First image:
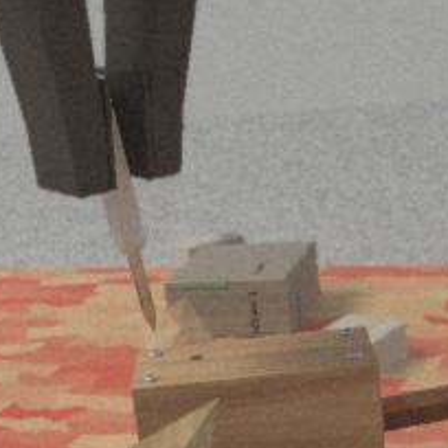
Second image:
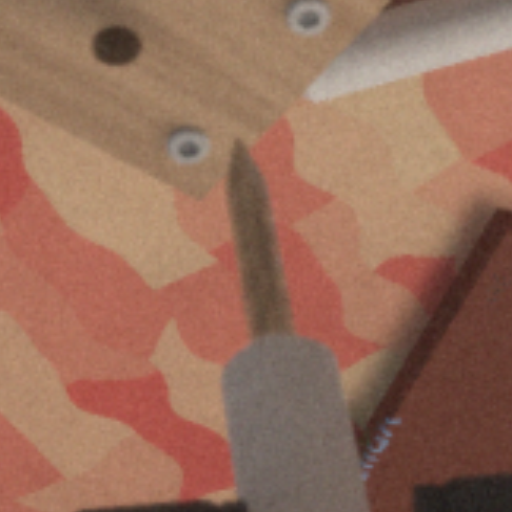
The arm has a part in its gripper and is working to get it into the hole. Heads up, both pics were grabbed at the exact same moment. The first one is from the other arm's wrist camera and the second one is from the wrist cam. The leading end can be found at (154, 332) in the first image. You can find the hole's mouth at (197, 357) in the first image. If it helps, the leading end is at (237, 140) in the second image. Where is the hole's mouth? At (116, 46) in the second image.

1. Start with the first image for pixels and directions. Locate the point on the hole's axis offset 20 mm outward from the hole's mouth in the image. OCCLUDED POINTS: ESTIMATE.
(188, 289)

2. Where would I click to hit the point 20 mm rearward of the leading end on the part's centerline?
(136, 263)

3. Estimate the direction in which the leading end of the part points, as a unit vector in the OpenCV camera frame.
[0.27, 0.92, 0.28]

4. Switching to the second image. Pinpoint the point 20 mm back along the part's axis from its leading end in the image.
(269, 318)

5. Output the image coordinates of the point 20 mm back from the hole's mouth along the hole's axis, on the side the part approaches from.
(114, 190)

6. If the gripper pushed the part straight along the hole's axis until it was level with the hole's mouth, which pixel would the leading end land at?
(231, 73)

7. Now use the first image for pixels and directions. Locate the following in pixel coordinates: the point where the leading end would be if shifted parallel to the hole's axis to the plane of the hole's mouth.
(159, 366)

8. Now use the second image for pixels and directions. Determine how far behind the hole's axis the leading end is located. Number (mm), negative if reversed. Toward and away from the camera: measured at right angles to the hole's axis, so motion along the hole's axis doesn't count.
3.7

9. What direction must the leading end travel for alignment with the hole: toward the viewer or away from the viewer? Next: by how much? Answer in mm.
3.7 mm toward

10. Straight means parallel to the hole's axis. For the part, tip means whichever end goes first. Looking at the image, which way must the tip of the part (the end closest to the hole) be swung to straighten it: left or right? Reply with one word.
right

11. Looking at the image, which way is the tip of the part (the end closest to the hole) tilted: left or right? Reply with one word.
left

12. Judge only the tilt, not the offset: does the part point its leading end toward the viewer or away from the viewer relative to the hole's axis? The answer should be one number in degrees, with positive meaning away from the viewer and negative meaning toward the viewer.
-5.6

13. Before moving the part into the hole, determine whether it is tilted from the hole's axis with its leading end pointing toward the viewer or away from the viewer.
Toward

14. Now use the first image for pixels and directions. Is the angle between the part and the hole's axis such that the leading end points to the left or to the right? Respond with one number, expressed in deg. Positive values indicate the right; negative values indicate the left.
6.2

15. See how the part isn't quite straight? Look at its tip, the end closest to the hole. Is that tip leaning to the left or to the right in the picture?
Right
